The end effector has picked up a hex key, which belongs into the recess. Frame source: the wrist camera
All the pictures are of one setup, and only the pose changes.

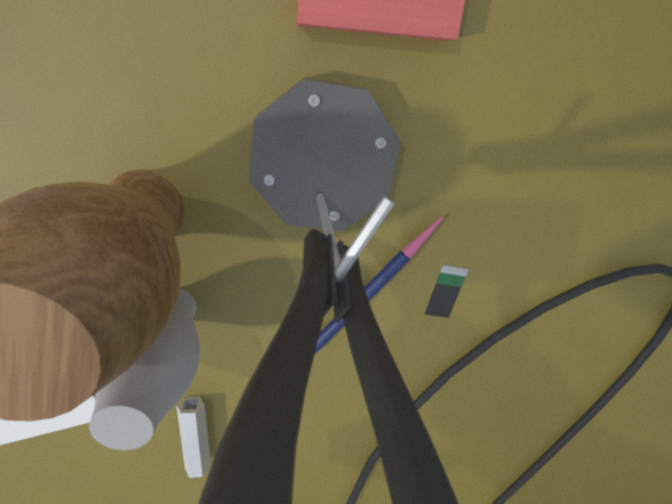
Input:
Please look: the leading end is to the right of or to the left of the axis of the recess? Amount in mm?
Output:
0.0 mm
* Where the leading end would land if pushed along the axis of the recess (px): [319, 195]
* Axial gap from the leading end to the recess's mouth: 1.1 mm

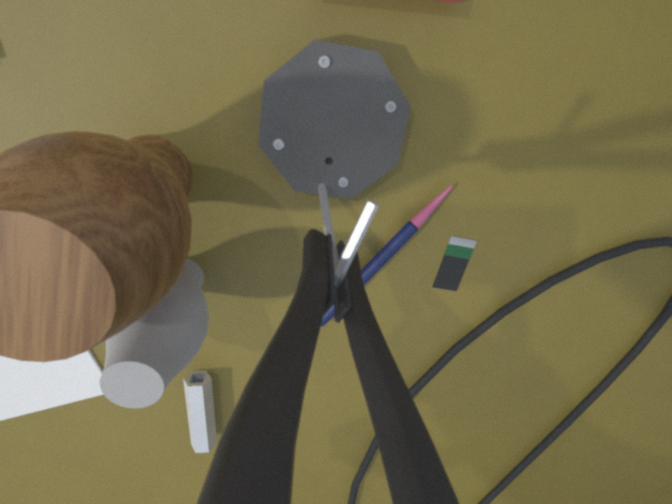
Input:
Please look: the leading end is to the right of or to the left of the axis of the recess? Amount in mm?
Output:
Left, 5.9 mm
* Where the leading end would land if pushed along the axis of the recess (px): [320, 182]
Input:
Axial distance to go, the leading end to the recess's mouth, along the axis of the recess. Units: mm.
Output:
Unclear when looking along the axis: about 0 to 17 mm. A side view would help.

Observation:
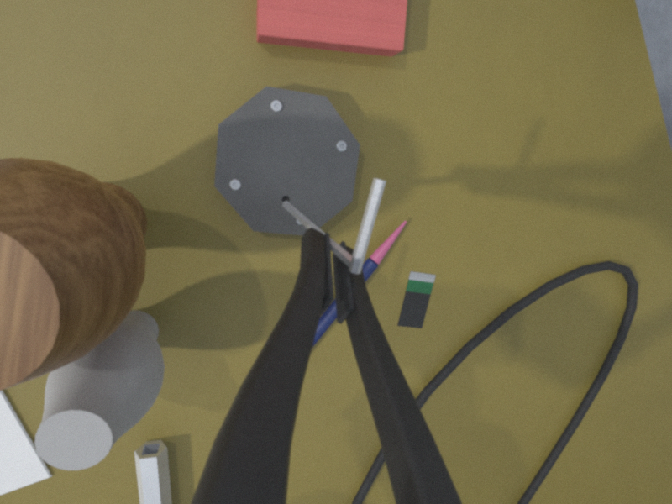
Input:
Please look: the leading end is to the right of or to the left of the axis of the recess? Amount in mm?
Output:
Left, 0.7 mm
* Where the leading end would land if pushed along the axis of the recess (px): [284, 202]
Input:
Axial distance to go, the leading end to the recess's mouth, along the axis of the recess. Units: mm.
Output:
Unclear when looking along the axis: about 0 to 17 mm. A side view would help.

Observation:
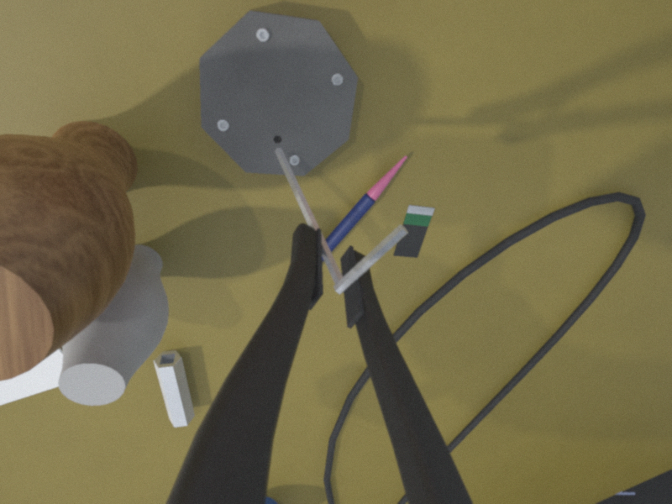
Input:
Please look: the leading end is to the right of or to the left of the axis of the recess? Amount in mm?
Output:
Left, 0.6 mm
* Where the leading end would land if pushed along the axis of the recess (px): [276, 141]
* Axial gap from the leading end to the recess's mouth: 11.1 mm

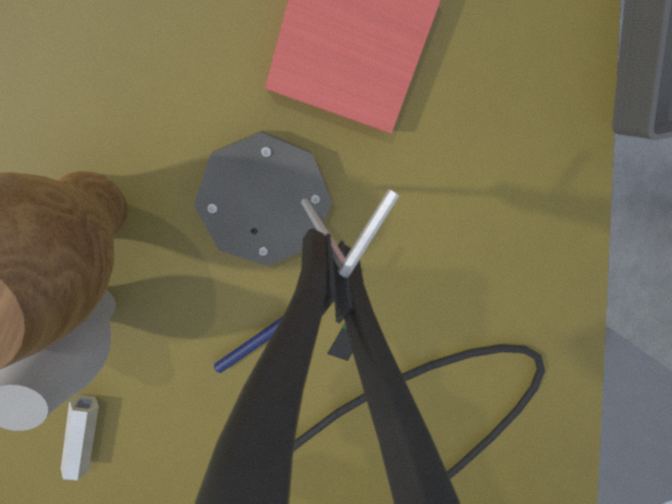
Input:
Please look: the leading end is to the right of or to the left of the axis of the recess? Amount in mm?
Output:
Right, 22.8 mm
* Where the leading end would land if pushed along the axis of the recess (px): [299, 189]
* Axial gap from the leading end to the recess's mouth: 21.6 mm

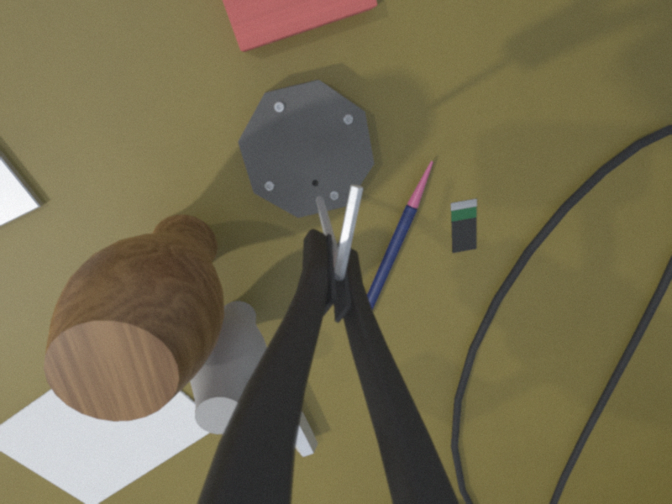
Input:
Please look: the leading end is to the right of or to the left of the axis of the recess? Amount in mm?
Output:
Left, 0.1 mm
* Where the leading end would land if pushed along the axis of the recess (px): [315, 182]
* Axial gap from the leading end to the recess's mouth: 25.6 mm

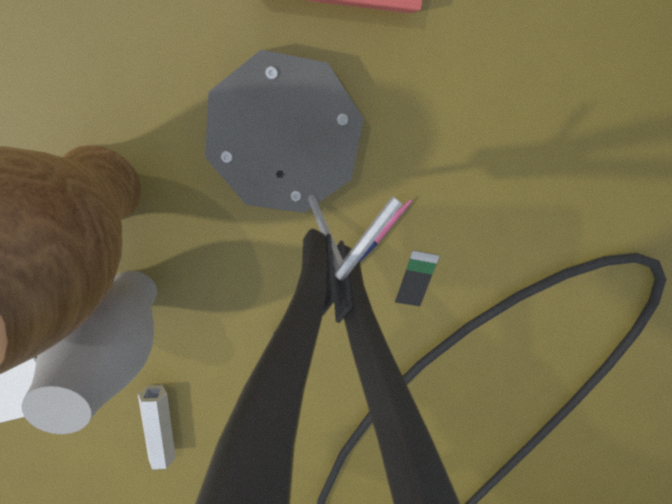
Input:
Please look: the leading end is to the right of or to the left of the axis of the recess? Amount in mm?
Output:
Right, 11.5 mm
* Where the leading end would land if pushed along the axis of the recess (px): [311, 198]
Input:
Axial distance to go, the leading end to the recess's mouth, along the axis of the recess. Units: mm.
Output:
Unclear when looking along the axis: about 0 to 11 mm. A side view would help.

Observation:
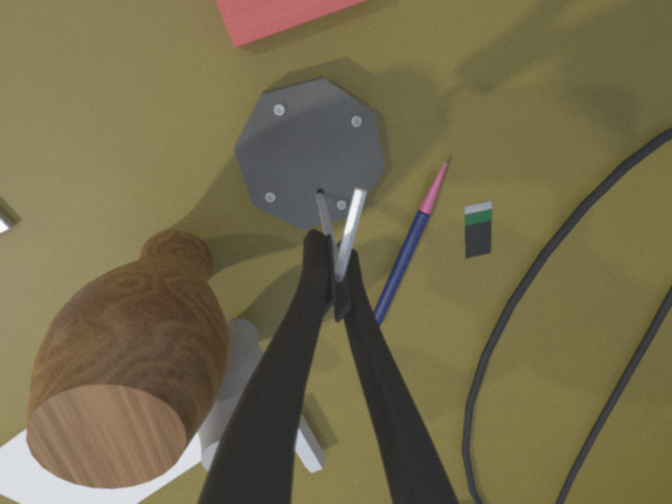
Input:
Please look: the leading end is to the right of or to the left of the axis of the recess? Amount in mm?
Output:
Left, 1.0 mm
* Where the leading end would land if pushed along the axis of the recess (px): [317, 191]
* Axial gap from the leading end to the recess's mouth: 6.2 mm
